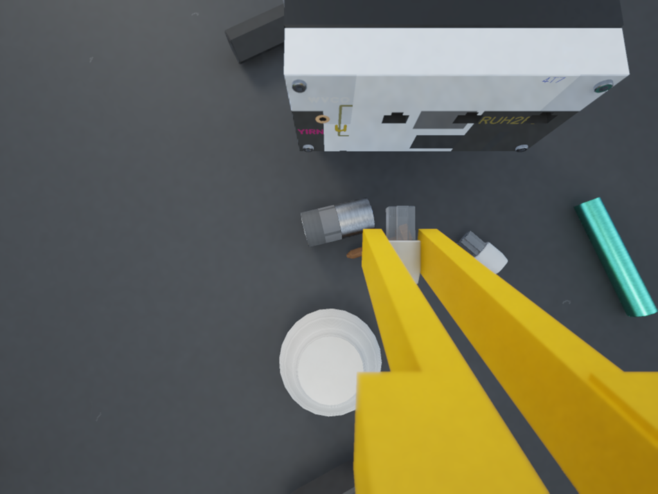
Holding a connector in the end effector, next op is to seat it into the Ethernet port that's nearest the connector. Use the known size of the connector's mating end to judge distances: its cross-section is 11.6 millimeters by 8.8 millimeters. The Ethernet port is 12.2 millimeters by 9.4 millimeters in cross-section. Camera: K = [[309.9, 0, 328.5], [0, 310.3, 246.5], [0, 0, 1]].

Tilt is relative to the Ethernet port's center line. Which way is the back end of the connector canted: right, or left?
It's canted left.
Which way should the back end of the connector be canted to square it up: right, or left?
It should be canted right.
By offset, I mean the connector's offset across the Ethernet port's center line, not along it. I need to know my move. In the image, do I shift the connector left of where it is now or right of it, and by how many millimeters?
Left of it, 0.9 mm
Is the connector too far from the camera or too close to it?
Too close to the camera, by 4.7 mm.
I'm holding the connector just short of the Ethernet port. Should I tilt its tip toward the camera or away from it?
Away from the camera.
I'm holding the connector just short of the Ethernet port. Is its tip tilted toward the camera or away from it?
Toward the camera.
